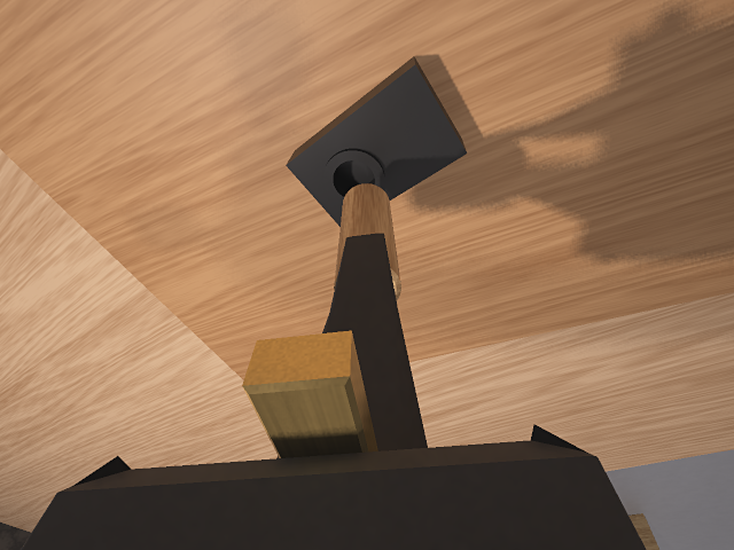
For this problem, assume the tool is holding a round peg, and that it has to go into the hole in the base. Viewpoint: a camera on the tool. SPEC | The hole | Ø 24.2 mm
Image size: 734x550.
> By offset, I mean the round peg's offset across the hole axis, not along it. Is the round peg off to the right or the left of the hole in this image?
The right
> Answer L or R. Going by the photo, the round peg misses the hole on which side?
R
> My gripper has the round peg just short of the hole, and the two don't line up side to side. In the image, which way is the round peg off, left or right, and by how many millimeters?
Right, 9.1 mm
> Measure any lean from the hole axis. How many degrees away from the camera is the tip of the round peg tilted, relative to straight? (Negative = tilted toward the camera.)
5°
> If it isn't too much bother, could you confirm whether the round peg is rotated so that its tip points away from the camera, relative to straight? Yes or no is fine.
Yes
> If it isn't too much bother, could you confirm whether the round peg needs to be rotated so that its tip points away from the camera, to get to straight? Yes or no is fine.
No
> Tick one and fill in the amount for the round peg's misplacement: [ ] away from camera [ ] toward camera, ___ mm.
Toward camera, 3.0 mm
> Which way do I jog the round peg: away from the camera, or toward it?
away
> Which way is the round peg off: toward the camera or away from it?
Toward the camera, 3.0 mm.
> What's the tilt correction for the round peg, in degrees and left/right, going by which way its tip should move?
4° right
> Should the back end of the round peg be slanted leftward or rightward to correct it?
It should be slanted leftward.
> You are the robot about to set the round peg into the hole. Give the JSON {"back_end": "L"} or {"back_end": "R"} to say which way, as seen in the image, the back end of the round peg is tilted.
{"back_end": "R"}
